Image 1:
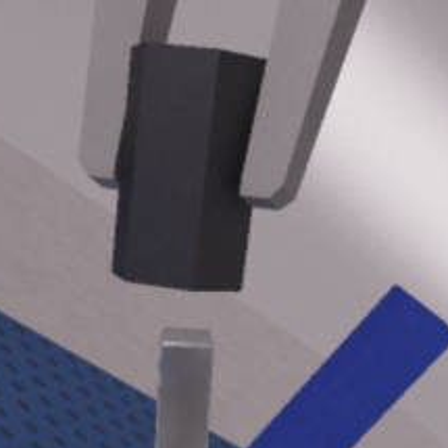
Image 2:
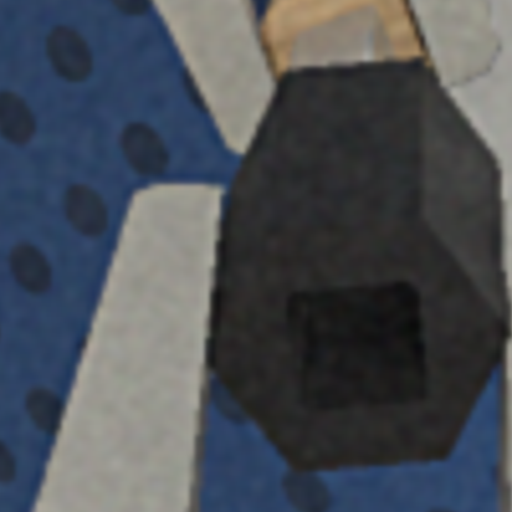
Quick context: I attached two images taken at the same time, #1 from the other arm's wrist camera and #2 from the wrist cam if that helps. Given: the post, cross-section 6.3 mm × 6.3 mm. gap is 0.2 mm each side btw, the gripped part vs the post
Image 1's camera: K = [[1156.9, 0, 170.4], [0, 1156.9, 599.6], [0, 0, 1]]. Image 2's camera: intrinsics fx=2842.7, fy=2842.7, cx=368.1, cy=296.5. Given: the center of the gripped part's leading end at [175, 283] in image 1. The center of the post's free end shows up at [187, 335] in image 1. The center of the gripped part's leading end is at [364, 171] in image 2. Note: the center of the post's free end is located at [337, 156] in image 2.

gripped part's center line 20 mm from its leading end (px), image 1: [195, 94]
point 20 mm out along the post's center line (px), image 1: [197, 154]
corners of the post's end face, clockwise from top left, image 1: [161, 326], [214, 328], [214, 344], [159, 341]
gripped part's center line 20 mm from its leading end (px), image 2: [358, 313]
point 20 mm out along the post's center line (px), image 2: [328, 232]
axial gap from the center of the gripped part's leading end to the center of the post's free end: 6 mm
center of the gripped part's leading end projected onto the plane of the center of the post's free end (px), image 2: [366, 151]
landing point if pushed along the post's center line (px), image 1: [173, 333]
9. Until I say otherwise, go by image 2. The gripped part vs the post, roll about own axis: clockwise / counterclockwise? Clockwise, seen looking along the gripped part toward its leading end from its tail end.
clockwise
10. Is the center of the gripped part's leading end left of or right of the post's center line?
right
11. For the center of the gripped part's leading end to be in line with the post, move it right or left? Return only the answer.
left
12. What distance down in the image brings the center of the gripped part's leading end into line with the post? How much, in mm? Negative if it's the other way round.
0
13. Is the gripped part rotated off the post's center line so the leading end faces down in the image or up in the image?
up
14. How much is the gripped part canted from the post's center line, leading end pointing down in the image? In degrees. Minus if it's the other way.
-9
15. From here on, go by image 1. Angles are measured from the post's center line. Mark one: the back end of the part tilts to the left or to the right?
right
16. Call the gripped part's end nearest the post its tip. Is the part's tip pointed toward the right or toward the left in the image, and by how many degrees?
Toward the left, 3°
